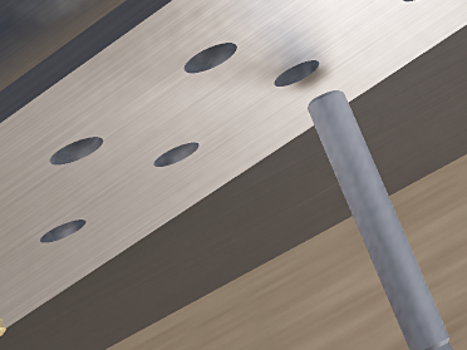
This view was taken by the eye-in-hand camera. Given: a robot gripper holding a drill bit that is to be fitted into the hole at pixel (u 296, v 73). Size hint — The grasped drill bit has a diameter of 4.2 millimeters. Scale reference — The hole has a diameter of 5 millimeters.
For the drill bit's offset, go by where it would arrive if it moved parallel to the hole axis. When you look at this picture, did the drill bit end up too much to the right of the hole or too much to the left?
right

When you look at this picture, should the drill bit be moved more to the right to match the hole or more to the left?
left

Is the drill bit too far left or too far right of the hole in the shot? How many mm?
Right, 1.4 mm

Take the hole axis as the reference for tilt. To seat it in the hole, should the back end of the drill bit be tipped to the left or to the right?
right

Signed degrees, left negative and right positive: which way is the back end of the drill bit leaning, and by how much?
-4°

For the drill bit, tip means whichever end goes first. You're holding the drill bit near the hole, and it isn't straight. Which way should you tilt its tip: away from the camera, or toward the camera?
away

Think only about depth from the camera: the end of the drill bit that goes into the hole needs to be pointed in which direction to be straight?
Away from the camera

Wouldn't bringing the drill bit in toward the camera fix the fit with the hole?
Yes
